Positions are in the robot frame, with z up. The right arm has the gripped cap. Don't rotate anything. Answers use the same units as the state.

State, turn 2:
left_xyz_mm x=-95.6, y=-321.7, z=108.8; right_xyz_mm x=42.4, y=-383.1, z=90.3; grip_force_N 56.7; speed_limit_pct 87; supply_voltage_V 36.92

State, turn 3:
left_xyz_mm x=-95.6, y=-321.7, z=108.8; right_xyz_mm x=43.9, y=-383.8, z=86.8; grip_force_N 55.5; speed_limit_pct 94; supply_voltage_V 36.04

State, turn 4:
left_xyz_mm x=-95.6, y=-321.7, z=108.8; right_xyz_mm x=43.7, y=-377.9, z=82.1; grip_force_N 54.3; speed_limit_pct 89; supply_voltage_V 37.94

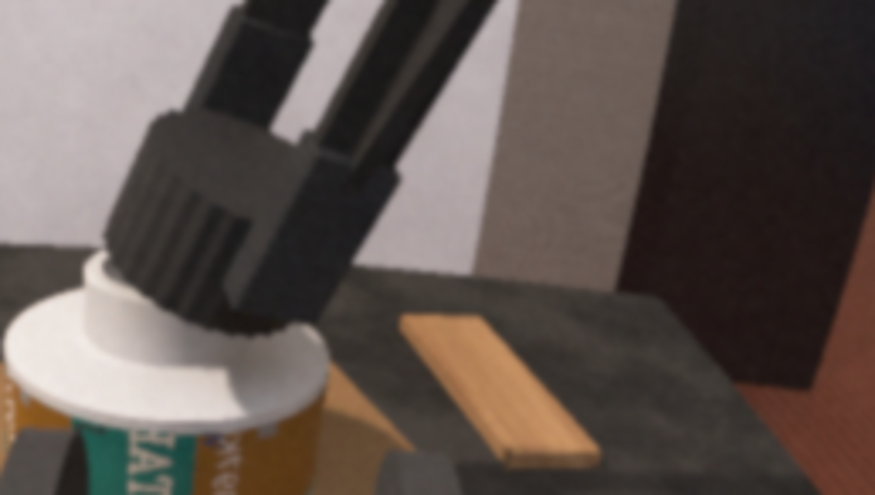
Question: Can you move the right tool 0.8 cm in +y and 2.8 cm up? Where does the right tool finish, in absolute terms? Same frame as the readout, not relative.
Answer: x=43.7, y=-369.9, z=110.1
